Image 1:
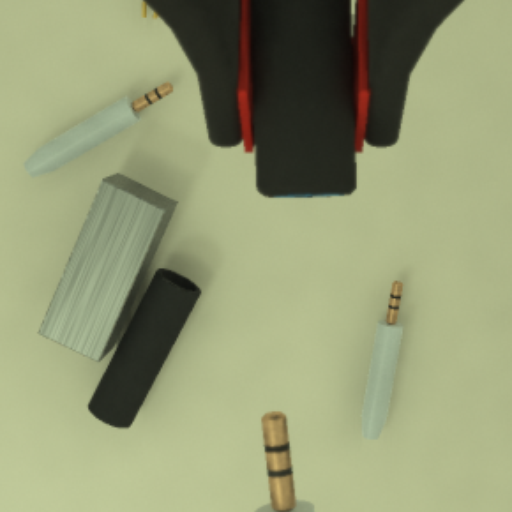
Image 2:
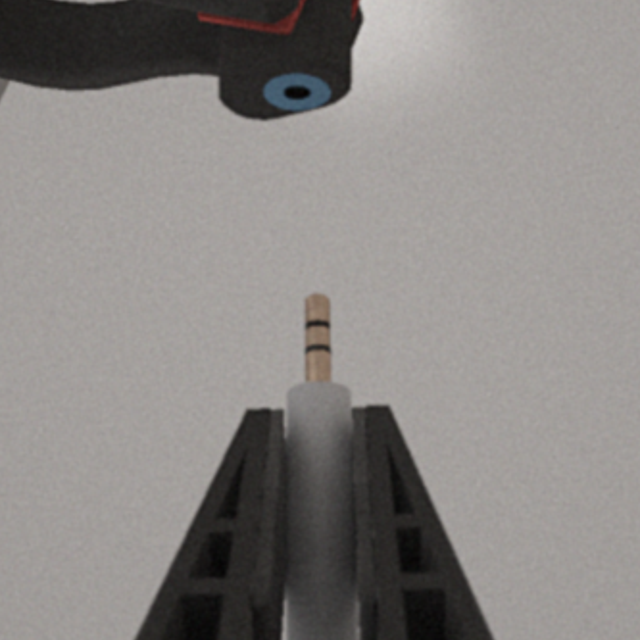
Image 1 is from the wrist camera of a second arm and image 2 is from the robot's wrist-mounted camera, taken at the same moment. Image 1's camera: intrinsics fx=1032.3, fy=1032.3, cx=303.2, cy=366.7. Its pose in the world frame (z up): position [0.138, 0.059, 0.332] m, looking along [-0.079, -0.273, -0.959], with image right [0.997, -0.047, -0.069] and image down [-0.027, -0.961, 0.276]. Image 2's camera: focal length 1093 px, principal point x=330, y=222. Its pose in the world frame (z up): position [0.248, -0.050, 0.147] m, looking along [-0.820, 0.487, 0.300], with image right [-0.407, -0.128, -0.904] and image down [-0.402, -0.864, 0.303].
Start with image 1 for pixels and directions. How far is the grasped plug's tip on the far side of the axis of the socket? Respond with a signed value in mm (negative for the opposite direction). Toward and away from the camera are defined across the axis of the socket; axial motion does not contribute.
1.2
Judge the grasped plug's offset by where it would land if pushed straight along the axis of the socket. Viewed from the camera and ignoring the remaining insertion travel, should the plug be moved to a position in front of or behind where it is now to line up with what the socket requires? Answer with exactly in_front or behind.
in_front
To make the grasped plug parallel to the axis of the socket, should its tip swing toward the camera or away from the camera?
away
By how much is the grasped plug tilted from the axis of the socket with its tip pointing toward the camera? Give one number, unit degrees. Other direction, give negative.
3
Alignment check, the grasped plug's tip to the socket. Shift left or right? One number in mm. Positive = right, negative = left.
5.9
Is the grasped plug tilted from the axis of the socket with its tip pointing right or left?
left
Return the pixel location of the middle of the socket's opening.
x=308, y=195
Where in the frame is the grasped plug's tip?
x=273, y=413
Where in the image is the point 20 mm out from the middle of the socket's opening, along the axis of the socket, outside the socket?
x=313, y=344
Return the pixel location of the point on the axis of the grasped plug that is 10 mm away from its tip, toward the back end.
x=281, y=482
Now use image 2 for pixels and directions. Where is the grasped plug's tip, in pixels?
x=317, y=297
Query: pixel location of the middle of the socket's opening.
x=297, y=92
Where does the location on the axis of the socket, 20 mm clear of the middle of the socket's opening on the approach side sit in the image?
x=294, y=217
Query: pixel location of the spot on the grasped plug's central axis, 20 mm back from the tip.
x=319, y=438
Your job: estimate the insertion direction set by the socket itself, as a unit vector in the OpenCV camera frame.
[0.00, -0.90, 0.44]
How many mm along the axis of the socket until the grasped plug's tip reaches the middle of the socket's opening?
29.6 mm
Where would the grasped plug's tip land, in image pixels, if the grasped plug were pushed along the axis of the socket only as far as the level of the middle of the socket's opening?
x=318, y=111
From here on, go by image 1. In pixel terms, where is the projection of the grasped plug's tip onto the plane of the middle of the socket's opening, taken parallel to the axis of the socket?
x=264, y=197
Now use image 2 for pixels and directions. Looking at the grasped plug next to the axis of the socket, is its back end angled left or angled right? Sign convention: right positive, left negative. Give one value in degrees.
1
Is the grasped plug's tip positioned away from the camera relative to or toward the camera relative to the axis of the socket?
away
